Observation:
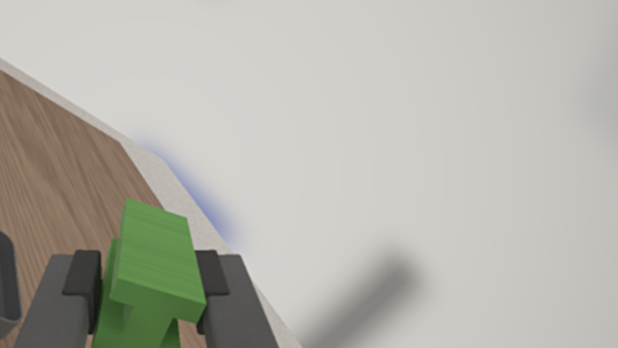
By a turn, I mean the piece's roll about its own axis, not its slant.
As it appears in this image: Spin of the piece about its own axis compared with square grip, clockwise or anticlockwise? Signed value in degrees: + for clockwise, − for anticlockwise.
19.6

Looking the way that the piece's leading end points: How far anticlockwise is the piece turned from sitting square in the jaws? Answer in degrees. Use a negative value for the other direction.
-19.6

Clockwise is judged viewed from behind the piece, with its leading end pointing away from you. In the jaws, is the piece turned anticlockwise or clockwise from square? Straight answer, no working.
Clockwise
